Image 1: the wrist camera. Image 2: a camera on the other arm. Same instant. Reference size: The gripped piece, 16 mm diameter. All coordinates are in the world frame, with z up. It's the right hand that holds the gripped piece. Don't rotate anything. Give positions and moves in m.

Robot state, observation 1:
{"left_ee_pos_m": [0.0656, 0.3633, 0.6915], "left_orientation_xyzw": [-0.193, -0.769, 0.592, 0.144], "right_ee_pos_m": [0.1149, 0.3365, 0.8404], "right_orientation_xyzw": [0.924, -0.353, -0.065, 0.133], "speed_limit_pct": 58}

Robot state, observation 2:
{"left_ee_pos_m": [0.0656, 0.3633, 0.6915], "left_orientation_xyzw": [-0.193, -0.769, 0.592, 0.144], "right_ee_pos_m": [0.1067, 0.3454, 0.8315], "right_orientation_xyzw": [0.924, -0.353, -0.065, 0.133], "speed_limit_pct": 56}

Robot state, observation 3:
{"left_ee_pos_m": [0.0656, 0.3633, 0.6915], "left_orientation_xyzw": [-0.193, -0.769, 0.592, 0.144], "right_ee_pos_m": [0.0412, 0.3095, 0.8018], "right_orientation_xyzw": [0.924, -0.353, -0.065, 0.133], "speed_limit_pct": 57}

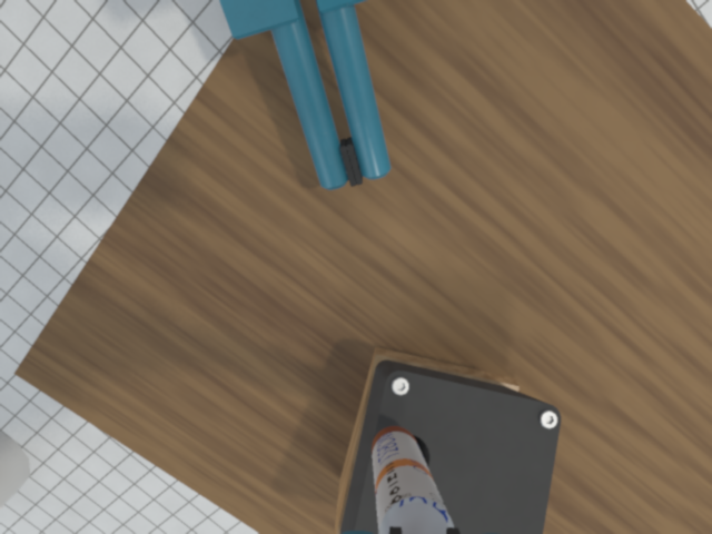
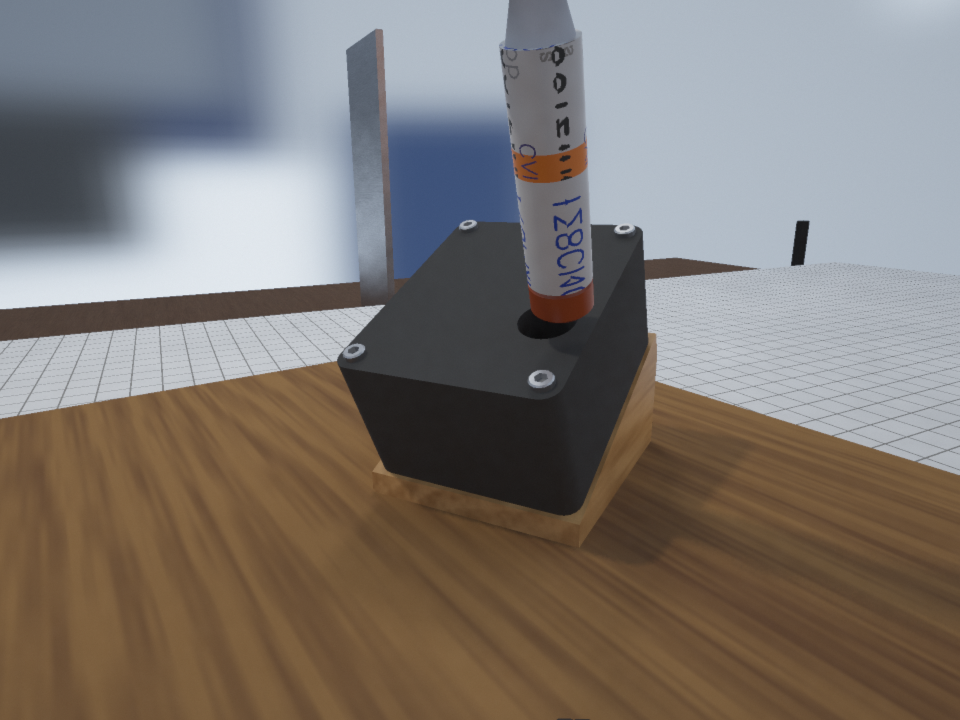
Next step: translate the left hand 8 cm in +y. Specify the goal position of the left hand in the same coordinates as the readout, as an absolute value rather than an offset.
[0.0656, 0.4433, 0.6915]
